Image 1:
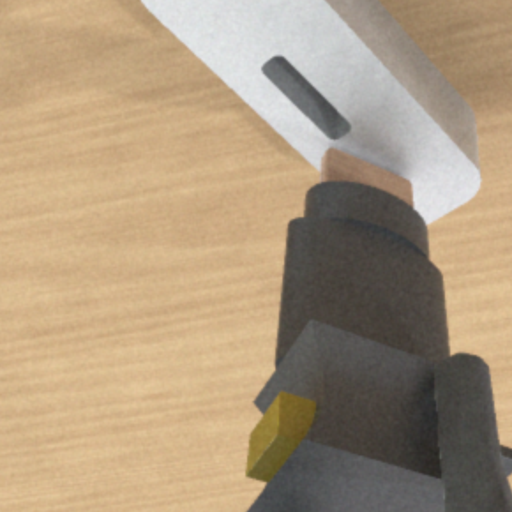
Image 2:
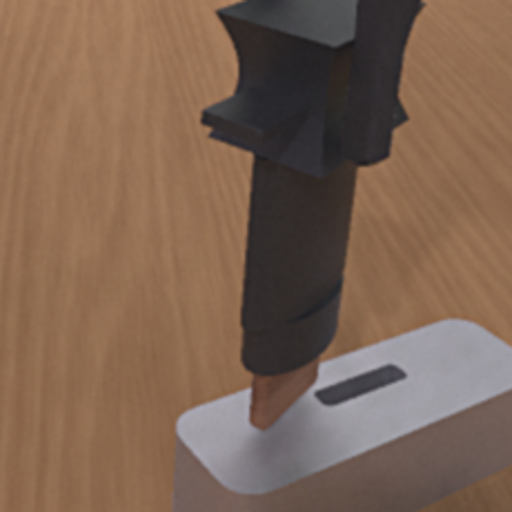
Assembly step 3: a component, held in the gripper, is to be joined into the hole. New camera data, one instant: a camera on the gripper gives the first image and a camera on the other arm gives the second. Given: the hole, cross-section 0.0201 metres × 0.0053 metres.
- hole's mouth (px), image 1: (307, 99)
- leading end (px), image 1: (367, 170)
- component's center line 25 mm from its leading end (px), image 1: (367, 259)
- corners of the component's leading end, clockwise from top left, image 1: (329, 145), (411, 181), (403, 193), (322, 159)
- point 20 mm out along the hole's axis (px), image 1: (296, 166)
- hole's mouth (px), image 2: (361, 384)
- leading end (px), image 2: (284, 401)
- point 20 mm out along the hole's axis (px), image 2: (374, 292)
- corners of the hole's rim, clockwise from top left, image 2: (310, 392), (392, 362), (411, 376), (327, 408)
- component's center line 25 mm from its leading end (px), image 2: (296, 282)
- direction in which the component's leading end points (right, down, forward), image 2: [-0.10, 0.89, 0.44]
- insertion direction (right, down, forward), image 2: [-0.09, 0.91, 0.40]
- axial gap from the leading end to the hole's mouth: 2.2 mm
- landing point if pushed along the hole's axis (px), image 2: (282, 411)
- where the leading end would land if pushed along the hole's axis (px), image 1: (367, 163)
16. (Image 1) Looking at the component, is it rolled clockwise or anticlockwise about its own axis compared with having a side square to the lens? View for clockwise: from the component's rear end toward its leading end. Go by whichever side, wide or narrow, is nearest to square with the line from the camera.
clockwise
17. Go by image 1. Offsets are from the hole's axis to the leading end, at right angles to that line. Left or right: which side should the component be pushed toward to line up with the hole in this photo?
left
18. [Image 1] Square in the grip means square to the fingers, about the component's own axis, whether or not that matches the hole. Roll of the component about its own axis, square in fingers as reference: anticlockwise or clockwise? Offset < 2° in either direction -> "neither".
anticlockwise
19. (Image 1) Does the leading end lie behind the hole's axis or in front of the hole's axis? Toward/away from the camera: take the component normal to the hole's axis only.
behind
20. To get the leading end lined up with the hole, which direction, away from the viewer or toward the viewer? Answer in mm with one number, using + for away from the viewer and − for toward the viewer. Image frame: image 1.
-12.5
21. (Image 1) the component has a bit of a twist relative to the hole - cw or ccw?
ccw
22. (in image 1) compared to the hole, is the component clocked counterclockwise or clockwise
counterclockwise
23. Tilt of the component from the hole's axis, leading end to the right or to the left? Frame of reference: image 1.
left
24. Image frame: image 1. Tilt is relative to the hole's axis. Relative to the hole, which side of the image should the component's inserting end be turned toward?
Right
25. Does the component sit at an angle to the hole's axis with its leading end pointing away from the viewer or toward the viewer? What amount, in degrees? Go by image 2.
3° away
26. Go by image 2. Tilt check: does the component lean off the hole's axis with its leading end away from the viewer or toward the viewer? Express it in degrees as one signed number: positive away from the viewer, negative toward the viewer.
3
